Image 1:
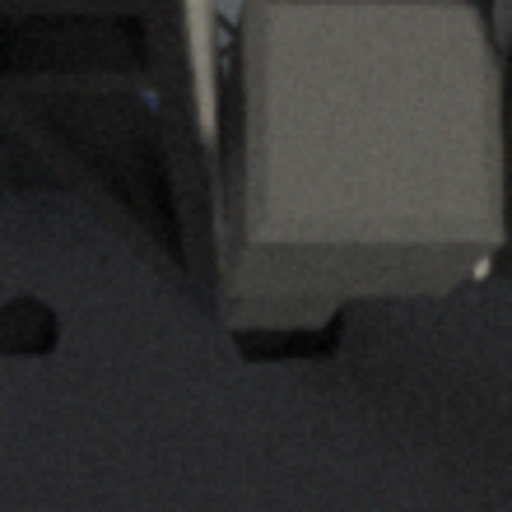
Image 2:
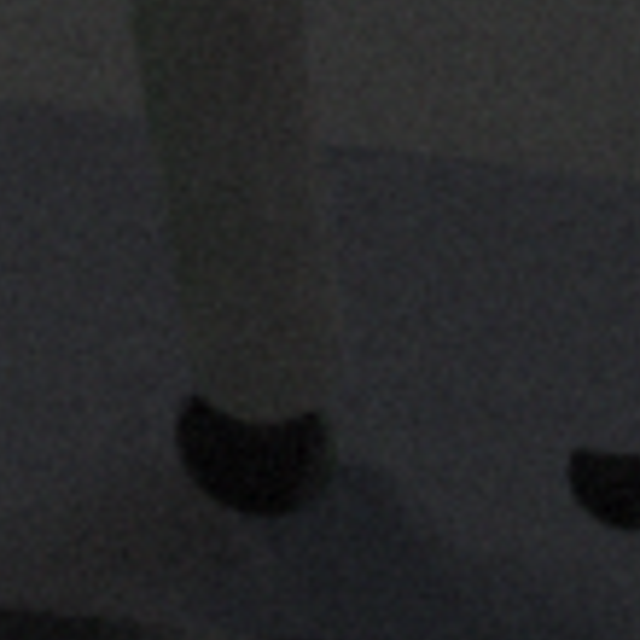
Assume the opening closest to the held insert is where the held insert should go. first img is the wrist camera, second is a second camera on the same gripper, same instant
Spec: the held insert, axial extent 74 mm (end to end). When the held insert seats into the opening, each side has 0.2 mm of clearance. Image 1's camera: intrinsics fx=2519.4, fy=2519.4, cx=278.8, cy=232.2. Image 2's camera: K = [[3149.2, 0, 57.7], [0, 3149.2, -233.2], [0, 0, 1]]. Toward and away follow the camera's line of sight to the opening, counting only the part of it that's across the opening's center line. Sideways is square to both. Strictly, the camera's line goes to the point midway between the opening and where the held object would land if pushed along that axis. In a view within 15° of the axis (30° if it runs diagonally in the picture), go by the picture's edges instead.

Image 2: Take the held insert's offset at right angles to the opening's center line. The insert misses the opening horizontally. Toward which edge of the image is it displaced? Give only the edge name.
left
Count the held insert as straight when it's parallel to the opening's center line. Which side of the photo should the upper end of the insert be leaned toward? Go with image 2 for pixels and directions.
The right.
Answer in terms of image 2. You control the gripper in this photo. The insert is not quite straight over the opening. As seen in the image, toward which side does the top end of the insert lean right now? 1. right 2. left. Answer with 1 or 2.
2
